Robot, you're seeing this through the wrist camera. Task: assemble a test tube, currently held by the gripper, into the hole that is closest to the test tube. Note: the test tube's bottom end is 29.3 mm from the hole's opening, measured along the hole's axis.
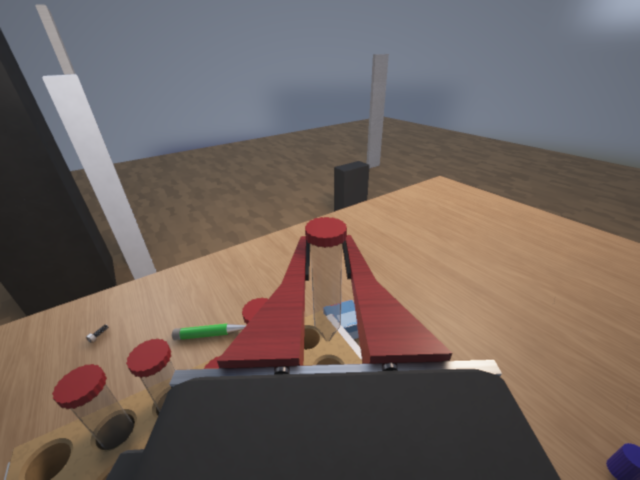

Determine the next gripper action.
Shift the test tube 5 mm nearer to the camera. Then slide it straight in.
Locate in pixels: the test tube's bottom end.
(327, 338)
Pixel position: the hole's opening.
(328, 369)
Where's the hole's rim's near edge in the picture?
(329, 383)
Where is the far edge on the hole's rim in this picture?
(328, 356)
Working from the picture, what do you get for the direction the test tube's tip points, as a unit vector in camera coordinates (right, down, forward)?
[0.03, 0.84, 0.54]
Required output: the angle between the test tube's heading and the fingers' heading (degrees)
90°
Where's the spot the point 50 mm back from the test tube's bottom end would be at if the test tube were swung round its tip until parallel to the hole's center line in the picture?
(326, 287)
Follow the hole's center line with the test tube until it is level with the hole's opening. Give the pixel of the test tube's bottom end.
(328, 363)
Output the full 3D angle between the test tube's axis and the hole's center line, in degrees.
0°
